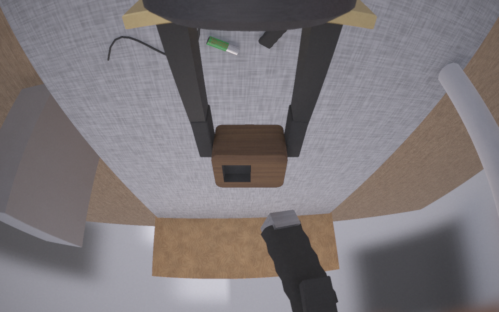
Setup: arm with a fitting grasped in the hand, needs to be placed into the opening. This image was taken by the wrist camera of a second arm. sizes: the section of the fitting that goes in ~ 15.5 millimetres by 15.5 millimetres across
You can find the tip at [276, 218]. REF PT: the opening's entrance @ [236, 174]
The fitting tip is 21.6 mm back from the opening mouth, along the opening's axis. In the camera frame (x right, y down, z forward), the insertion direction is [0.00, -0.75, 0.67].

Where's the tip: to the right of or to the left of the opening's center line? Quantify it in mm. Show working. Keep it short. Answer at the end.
Tip at [276, 218], opening at [236, 174]
Gap along the axis ≈ 21.6 mm
Pushed straight in, it lands at [274, 187]
Its miss has a component of 37.4 px to the right
Scale that way ≈ 1.71 px/mm
Offset = 37.4 / 1.71 = 21.9 mm
Answer: 21.9 mm right
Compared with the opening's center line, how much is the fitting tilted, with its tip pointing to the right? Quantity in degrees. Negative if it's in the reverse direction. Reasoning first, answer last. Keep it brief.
Tip at [276, 218]
30 mm back along its center line: [298, 266]
If it were straight, that would be at [279, 270]
The difference has a component of 18.6 px to the right
At about 1.96 px/mm, that's 18.6 / 1.96 = 9.5 mm
Its tail end leans asin(9.5 / 30) = 18° that way, so its tip points to the left
Answer: -18
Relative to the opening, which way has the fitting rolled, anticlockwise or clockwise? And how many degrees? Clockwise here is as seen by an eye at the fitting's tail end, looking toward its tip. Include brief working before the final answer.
Across its tip, its midline runs from [265, 220] to [287, 216]
Matched to the opening, that would run from [264, 222] to [288, 214]
So it's rolled about 17° clockwise
Answer: 17° clockwise
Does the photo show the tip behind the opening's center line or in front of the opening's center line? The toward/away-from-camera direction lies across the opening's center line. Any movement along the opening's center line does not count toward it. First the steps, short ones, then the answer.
Tip at [276, 218], opening at [236, 174]
Gap along the axis ≈ 21.6 mm
Pushed straight in, it lands at [274, 187]
Its miss has a component of 13.9 px away from the viewer
Scale that way ≈ 1.0 px/mm
Offset = 13.9 / 1.0 = 13.9 mm
Answer: Behind
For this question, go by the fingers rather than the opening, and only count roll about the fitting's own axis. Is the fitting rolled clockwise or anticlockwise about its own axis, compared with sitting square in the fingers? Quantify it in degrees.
17° clockwise
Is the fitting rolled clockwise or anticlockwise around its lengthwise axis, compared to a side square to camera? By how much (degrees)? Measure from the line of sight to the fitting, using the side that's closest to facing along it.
33° clockwise
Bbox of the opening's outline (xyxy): [221, 165, 250, 182]
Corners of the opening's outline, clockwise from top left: [221, 165], [250, 165], [250, 182], [223, 182]
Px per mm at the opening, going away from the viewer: 1.1
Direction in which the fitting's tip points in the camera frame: [-0.31, -0.69, 0.65]
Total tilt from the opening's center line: 18°
